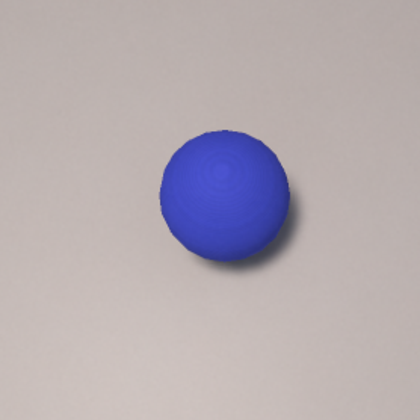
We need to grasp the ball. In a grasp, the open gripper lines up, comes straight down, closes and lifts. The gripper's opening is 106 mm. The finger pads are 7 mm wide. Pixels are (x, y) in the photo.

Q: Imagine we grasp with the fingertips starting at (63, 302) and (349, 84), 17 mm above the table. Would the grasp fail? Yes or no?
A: No
